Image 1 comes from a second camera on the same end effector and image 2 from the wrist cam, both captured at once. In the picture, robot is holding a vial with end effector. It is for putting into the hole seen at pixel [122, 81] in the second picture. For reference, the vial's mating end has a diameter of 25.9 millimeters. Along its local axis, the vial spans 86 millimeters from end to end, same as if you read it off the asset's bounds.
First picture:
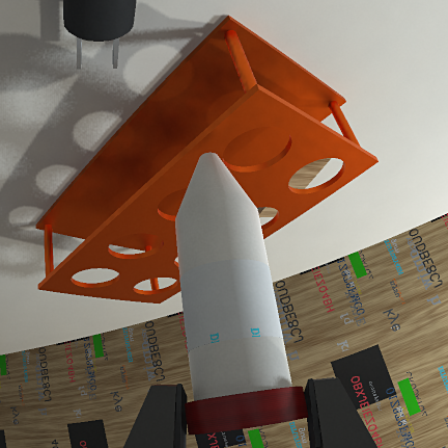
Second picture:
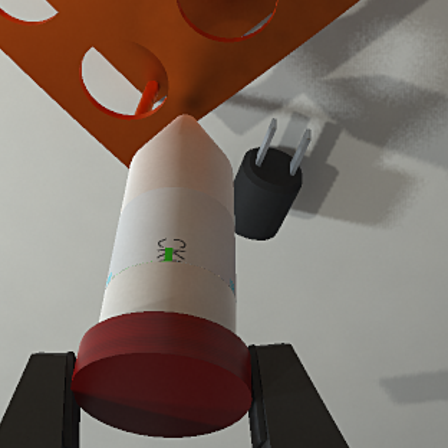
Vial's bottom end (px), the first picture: (208, 158)
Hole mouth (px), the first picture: (257, 150)
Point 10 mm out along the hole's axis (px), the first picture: (265, 172)
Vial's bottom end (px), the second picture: (185, 124)
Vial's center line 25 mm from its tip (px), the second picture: (180, 181)
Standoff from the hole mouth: 5.3 mm
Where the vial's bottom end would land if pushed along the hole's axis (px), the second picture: (188, 113)
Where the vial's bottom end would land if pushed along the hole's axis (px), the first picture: (205, 146)
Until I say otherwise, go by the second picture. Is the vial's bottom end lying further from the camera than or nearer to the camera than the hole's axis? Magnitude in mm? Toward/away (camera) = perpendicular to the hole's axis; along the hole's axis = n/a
Further, 2.7 mm
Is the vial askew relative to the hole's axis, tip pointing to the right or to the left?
Left
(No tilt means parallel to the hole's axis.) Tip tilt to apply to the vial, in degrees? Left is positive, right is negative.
-6°
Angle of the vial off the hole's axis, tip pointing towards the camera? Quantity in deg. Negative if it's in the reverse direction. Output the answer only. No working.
-2
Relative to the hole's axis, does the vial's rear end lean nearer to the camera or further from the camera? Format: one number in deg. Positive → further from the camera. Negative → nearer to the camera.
-2
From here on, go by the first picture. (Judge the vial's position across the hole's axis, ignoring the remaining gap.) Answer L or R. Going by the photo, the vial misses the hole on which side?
L
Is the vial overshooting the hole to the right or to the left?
left
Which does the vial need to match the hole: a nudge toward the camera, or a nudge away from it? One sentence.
It needs a nudge away from the camera.
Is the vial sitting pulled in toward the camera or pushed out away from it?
Pulled in toward the camera, 12.0 mm.
